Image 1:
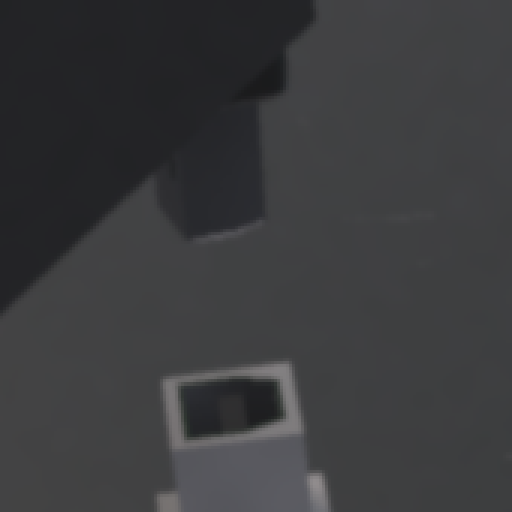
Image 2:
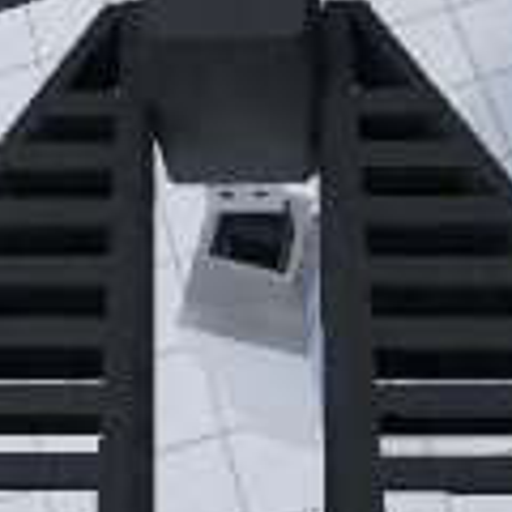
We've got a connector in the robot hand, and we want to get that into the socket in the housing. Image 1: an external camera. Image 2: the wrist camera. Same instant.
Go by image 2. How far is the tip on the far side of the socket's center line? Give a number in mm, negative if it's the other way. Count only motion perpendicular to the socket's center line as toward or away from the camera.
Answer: 1

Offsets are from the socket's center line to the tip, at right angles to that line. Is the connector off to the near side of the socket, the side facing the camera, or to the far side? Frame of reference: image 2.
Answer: far

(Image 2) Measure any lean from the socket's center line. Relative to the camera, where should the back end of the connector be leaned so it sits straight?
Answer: Toward the camera

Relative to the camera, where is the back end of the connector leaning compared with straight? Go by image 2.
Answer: Away from the camera

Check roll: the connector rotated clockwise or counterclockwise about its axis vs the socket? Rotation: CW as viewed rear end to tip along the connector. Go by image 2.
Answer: counterclockwise

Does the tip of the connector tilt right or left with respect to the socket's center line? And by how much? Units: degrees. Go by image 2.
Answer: 1° right

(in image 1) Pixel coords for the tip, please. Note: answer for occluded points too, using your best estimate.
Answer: (213, 217)

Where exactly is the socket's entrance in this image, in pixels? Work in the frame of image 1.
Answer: (231, 405)

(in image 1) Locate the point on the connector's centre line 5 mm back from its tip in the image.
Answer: (209, 160)

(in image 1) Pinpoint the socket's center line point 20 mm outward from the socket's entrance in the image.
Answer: (205, 194)

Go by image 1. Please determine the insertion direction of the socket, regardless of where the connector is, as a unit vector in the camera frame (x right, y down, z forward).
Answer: [0.08, 0.79, 0.61]

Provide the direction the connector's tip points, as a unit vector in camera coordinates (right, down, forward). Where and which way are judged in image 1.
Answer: [0.04, 0.81, 0.58]

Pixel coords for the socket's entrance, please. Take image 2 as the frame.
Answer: (255, 229)

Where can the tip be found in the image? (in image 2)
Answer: (245, 180)

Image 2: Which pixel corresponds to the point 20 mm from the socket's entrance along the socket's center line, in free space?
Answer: (254, 179)

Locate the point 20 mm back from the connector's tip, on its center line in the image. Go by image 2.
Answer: (237, 104)

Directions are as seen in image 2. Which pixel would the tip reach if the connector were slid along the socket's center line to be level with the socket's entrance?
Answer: (247, 224)

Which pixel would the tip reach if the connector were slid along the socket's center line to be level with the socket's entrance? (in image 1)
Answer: (235, 398)
